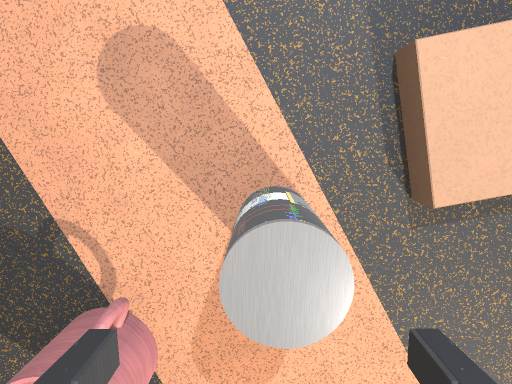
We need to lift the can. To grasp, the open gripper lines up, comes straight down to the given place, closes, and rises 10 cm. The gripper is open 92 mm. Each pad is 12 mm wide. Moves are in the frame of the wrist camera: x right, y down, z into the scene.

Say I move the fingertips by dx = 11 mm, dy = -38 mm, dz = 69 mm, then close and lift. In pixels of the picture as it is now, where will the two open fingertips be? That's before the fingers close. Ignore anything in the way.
(195, 213) and (366, 212)

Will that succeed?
No
